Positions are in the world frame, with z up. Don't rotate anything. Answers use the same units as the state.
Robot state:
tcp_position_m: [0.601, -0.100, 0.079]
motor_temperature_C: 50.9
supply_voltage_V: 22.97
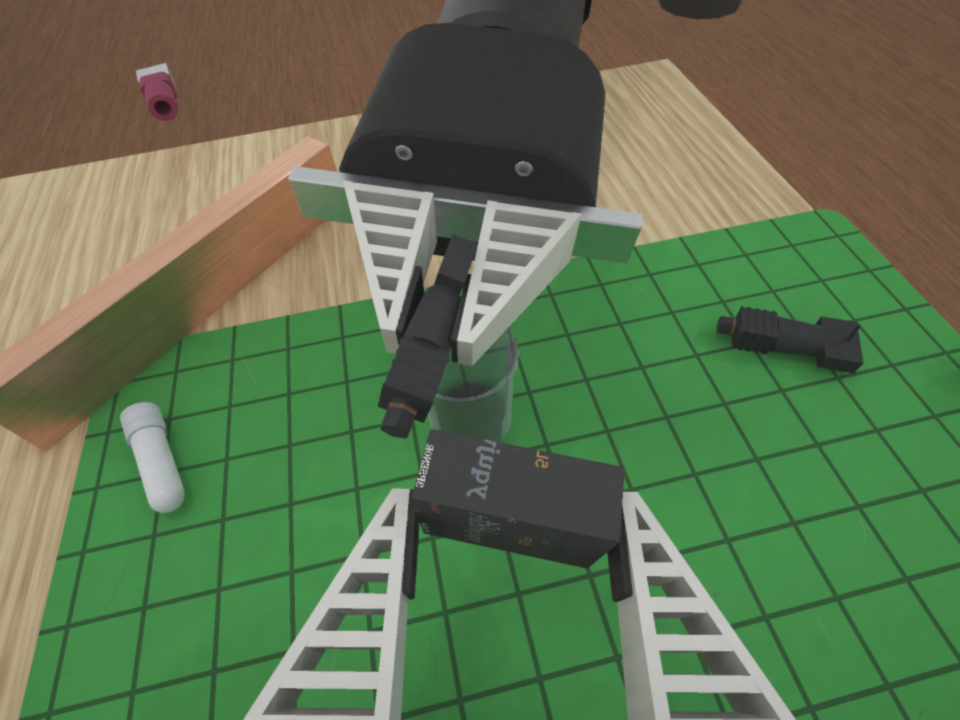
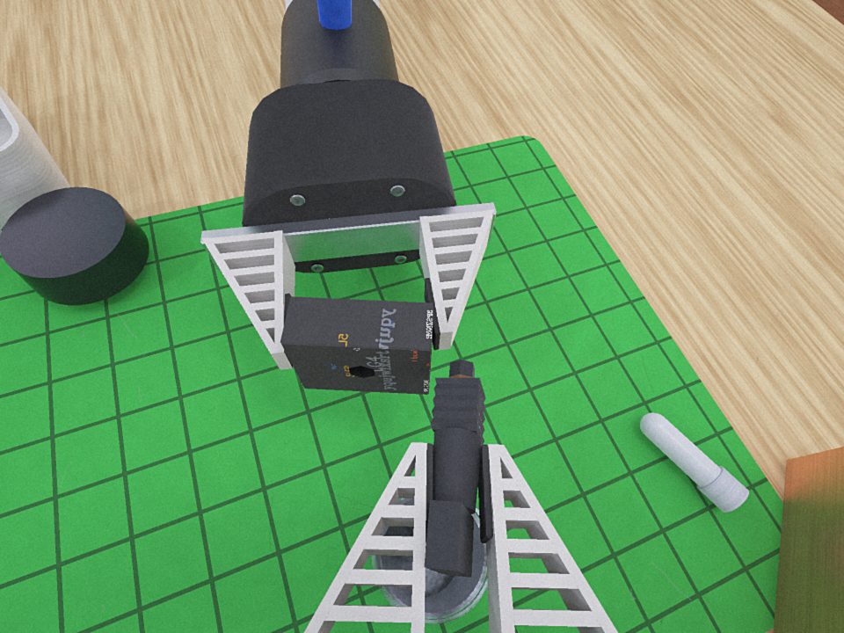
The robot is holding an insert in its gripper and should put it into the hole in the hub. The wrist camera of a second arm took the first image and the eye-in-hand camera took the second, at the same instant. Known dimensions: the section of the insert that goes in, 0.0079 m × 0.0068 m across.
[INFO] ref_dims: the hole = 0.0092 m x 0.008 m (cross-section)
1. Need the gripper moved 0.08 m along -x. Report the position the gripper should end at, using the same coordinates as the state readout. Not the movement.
[0.521, -0.100, 0.079]

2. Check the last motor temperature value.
50.9 C
